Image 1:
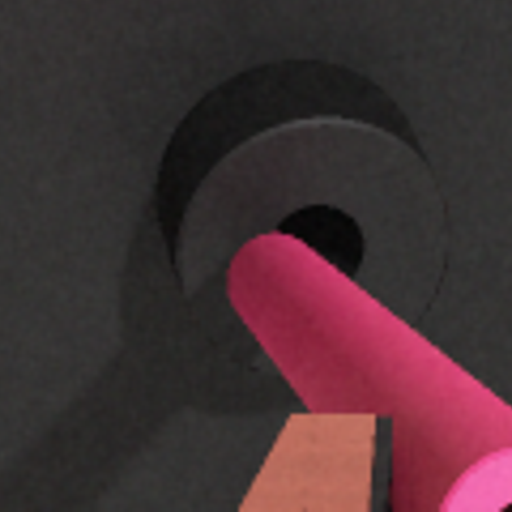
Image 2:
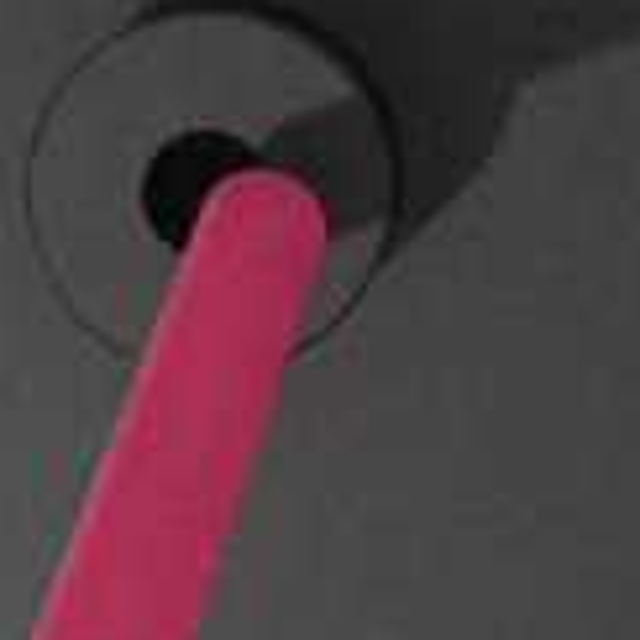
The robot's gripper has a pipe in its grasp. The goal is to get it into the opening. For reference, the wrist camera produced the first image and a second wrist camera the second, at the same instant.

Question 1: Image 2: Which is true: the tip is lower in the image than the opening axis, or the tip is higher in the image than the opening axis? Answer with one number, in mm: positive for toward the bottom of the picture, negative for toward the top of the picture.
1.3
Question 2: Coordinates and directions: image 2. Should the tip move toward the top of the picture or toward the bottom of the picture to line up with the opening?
up
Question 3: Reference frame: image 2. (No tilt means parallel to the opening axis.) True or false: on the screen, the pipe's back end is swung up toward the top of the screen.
False
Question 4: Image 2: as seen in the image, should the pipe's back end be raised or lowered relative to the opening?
it should be raised.
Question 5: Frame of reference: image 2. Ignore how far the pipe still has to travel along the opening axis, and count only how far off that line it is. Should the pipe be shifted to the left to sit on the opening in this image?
Yes
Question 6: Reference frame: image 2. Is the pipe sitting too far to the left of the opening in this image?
No
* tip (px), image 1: (274, 281)
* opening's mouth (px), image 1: (315, 251)
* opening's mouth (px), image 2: (206, 194)
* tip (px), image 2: (263, 225)
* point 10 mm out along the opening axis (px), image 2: (189, 214)
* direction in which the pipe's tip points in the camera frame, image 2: [0.28, -0.49, 0.82]
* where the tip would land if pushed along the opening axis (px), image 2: (268, 217)
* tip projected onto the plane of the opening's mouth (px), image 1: (266, 259)
